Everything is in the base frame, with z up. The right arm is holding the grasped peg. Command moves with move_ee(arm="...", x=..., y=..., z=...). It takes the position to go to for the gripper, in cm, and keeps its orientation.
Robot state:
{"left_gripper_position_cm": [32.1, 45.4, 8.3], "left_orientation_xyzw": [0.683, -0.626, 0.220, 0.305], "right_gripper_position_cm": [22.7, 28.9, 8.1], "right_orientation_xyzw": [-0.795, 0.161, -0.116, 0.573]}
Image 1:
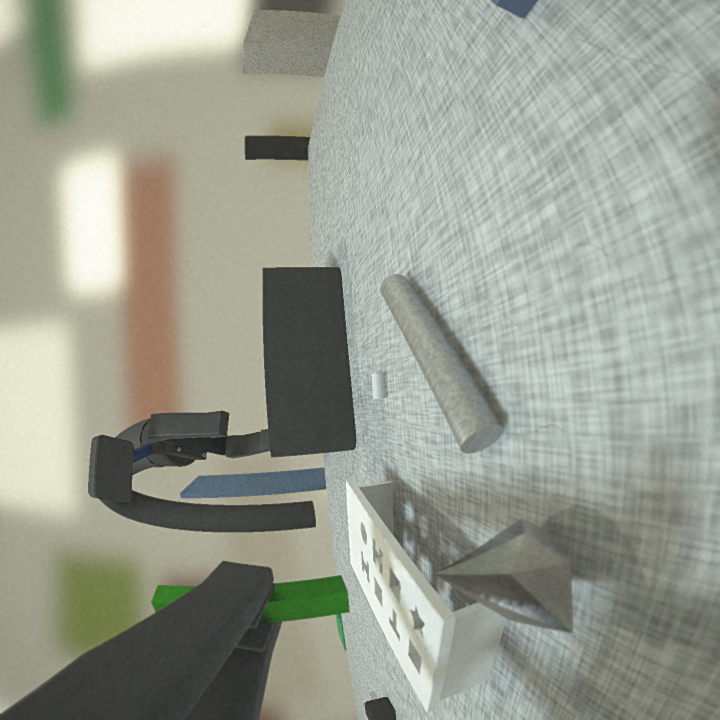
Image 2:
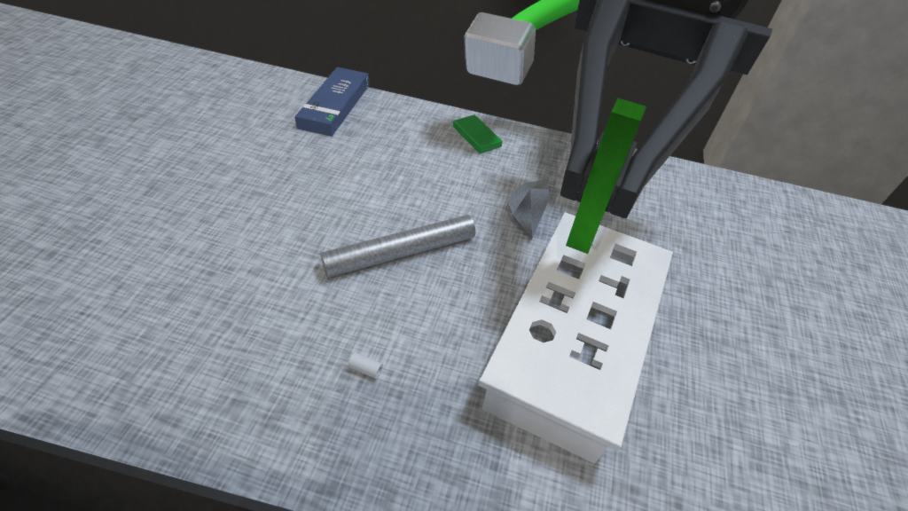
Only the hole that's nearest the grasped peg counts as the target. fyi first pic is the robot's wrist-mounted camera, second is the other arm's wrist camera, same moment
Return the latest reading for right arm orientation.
[-0.795, 0.161, -0.116, 0.573]
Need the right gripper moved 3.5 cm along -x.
move_ee(arm="right", x=19.2, y=28.9, z=8.1)
